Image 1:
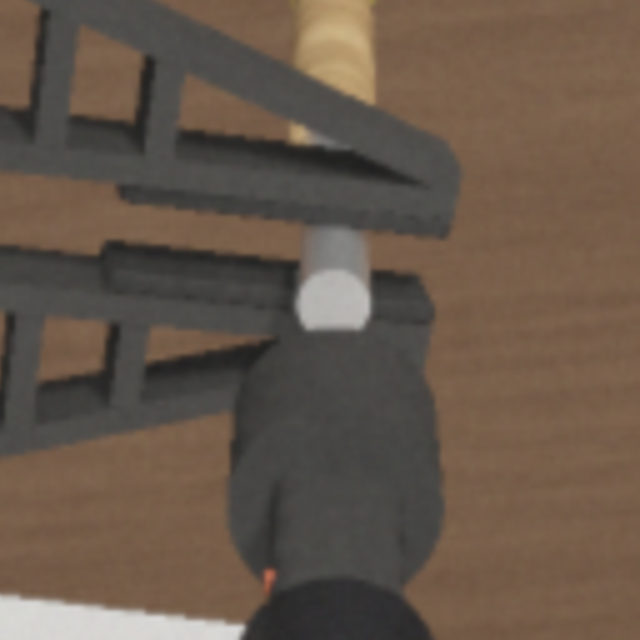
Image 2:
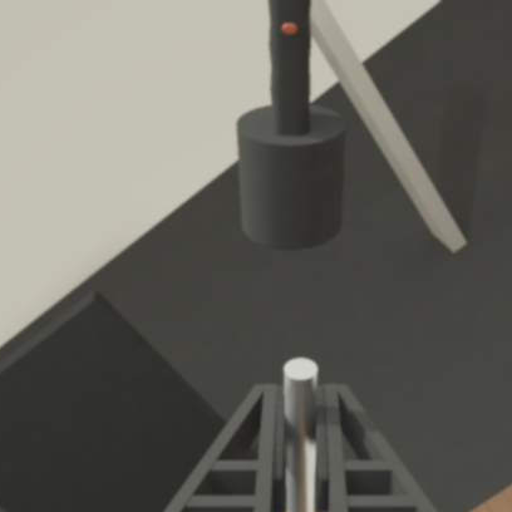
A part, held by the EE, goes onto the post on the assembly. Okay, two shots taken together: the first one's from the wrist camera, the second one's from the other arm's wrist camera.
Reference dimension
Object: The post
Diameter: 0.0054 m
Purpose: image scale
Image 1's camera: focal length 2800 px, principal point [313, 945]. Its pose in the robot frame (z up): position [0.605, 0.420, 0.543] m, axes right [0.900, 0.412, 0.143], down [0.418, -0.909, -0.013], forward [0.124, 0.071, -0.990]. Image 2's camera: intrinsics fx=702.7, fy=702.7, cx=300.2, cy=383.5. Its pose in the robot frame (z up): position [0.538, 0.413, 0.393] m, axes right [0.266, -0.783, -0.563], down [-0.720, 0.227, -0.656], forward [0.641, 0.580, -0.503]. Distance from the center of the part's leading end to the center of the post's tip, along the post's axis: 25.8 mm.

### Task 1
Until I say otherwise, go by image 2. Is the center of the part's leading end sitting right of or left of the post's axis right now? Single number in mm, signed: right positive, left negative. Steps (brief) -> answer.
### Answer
Leading end at [291, 225], post at [300, 368]
Gap along the axis ≈ 25.8 mm
Pushed straight on, it lands at [293, 369]
Its miss has a component of 7.4 px left
Scale that way ≈ 6.2 px/mm
Offset = 7.4 / 6.2 = 1.2 mm
Final answer: -1.2
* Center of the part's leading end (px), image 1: [334, 422]
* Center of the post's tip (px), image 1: [334, 304]
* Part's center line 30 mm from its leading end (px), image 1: [335, 623]
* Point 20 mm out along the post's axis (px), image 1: [334, 406]
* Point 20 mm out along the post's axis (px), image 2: [300, 261]
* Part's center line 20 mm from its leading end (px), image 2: [290, 73]
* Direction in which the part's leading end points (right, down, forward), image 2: [0.00, 0.75, 0.66]
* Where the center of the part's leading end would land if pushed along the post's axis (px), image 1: [334, 289]
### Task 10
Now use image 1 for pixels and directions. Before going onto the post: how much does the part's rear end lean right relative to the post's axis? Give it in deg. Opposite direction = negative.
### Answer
0
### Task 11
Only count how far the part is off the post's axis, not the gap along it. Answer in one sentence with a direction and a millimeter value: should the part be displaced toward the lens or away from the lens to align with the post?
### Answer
It should be displaced 1.2 mm away from the lens.
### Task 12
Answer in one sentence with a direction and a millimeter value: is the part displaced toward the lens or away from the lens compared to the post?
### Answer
It is displaced 1.2 mm toward the lens.
